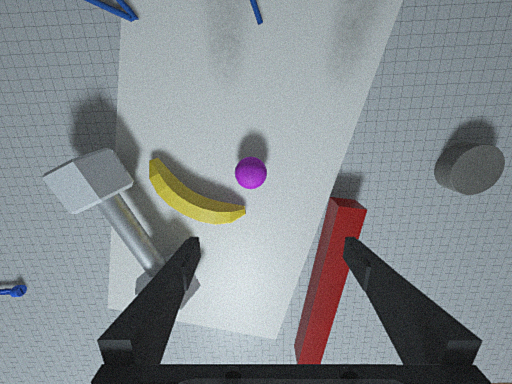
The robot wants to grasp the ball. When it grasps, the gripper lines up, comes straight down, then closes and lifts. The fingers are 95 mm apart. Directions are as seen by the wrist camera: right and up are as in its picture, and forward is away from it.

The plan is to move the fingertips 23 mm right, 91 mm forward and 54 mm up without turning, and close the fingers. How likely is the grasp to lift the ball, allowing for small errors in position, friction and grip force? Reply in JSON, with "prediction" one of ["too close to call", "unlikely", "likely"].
{"prediction": "unlikely"}

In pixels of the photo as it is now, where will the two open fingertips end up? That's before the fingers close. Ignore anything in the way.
(242, 175) and (331, 175)

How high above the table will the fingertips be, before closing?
19 mm
